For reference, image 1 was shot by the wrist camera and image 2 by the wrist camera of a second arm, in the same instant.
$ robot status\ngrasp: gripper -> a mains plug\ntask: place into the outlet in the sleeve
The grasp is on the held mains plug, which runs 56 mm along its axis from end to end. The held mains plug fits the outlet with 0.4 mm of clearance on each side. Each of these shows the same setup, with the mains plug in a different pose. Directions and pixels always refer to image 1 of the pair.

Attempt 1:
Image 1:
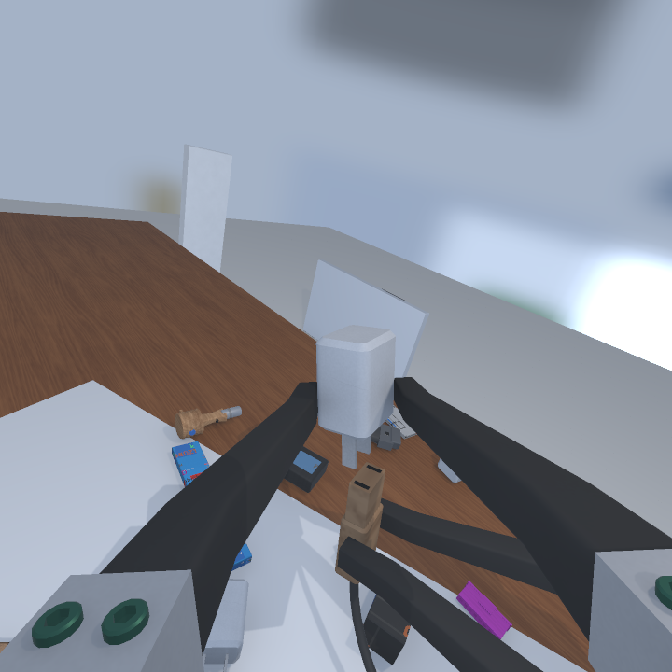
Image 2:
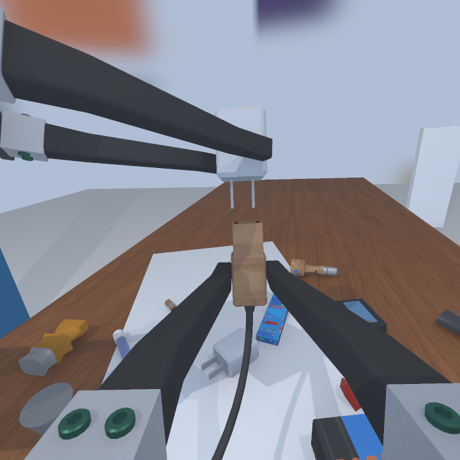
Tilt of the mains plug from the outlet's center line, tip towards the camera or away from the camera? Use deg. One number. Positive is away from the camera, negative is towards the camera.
-3.0
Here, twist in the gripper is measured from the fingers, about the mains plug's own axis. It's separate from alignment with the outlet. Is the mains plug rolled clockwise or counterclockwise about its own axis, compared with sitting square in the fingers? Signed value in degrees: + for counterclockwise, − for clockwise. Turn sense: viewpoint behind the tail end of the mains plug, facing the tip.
-31.6
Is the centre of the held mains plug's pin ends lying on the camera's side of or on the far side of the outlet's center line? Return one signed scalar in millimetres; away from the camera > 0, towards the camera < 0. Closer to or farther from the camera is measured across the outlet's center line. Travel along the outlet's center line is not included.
+0.2
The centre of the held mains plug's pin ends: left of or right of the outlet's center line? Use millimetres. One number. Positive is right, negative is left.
-5.9
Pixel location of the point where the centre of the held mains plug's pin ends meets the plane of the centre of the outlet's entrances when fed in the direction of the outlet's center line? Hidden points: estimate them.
(354, 473)
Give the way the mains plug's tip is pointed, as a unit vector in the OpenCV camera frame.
[0.01, 0.97, 0.26]

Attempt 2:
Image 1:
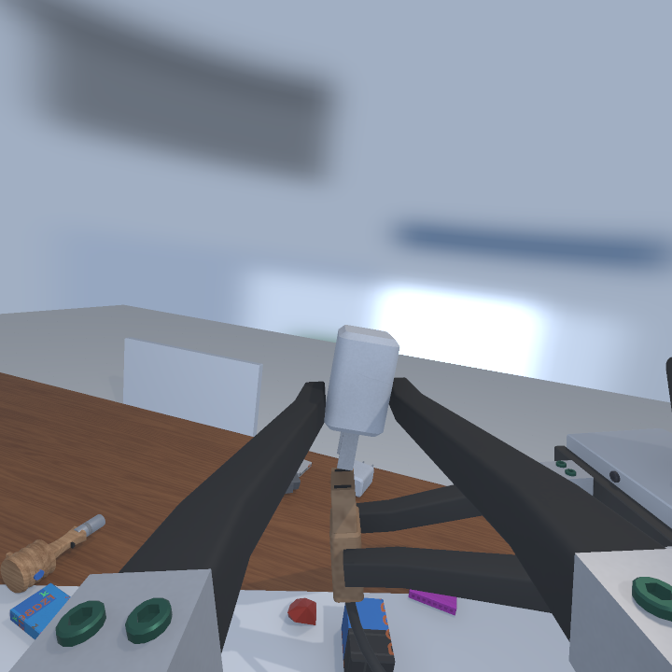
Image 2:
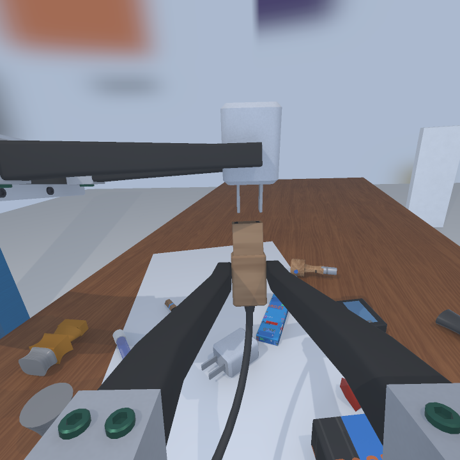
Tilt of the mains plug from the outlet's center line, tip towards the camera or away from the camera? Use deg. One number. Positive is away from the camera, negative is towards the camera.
-0.9
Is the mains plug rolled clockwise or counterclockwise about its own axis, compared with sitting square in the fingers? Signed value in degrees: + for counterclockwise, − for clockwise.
+0.1
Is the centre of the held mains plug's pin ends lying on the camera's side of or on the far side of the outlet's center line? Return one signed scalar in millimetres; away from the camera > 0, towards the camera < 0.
+1.5
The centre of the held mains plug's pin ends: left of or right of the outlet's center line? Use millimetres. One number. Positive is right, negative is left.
+1.1
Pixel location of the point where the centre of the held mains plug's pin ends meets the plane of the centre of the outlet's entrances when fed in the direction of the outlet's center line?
(345, 476)
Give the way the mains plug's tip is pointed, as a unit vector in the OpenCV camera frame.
[-0.17, 0.98, 0.14]

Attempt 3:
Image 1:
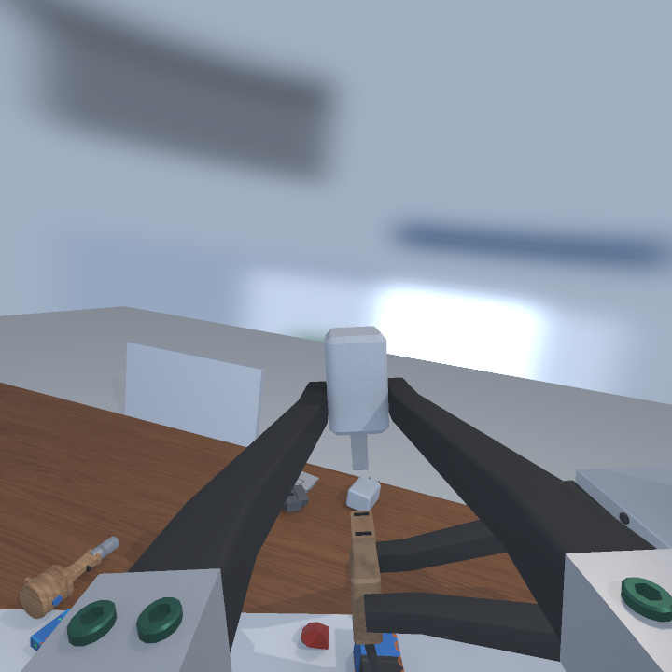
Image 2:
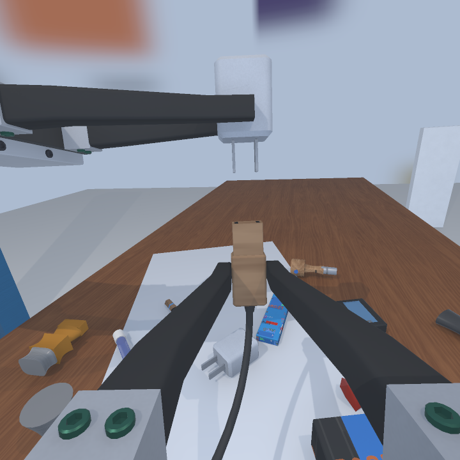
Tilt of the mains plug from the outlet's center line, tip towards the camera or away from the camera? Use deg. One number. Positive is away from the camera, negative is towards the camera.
0.0
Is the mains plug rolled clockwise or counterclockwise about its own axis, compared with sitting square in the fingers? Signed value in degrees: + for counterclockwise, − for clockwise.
0.0
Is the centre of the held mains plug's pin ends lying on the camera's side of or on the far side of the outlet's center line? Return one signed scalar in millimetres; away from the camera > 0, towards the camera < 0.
0.0
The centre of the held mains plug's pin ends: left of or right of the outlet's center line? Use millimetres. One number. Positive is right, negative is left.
0.0
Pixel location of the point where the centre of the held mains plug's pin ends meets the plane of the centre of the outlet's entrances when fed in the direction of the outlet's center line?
(362, 523)
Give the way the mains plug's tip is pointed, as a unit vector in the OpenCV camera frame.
[0.05, 0.99, 0.16]

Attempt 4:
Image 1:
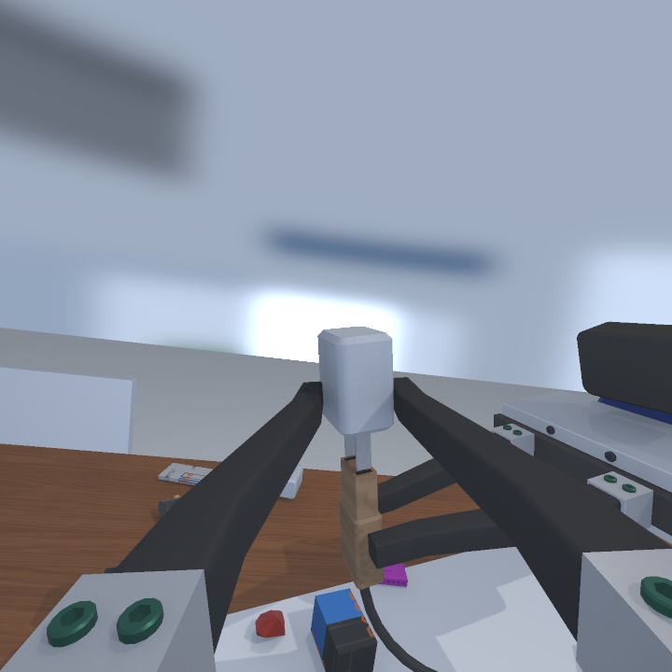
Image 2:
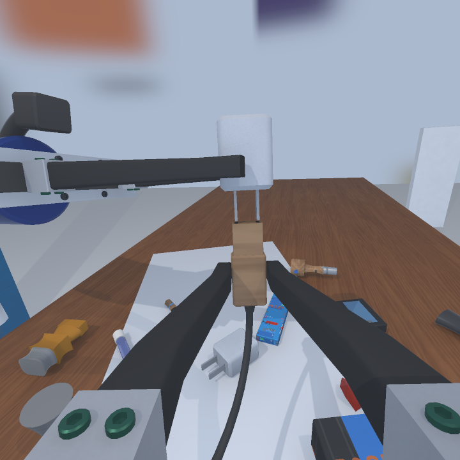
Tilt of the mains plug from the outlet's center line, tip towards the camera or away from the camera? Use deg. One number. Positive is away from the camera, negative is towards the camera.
+0.2
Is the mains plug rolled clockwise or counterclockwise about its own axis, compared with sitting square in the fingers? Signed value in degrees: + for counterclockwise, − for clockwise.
+19.4
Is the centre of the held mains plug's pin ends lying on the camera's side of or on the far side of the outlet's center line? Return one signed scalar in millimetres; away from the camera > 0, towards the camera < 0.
+0.1
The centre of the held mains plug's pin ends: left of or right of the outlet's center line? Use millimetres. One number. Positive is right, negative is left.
0.0
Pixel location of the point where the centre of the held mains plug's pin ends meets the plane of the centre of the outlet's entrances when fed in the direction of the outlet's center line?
(357, 464)
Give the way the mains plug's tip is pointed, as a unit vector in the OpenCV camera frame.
[0.05, 0.99, 0.16]

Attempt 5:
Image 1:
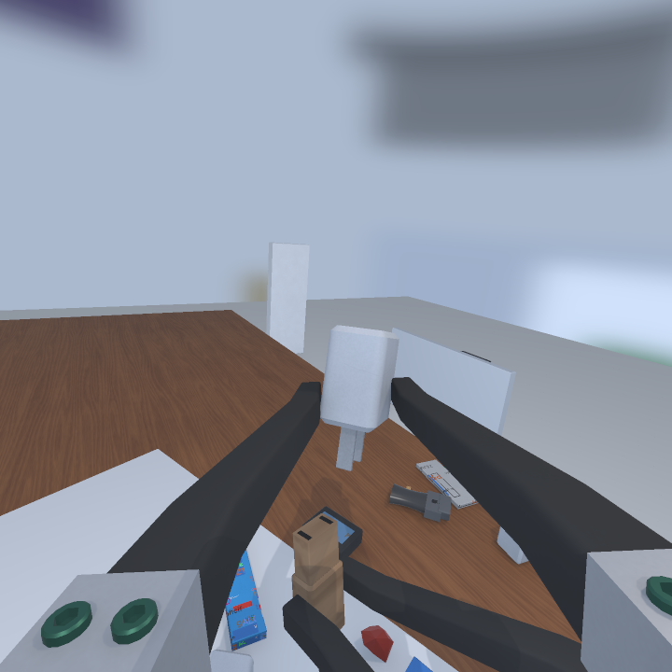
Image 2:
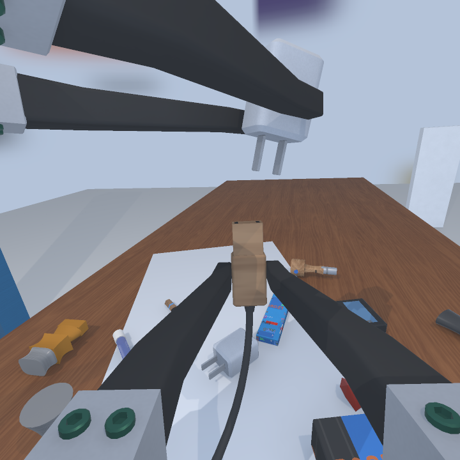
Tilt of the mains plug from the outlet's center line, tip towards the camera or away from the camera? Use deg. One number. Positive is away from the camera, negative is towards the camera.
-7.1
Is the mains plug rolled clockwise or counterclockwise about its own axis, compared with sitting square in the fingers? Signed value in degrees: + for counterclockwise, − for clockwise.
-19.9
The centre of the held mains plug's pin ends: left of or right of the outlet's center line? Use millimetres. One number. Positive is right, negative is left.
+14.9
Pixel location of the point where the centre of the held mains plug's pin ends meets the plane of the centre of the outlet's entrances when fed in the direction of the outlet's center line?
(350, 525)
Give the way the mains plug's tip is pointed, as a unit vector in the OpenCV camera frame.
[-0.13, 0.99, 0.01]
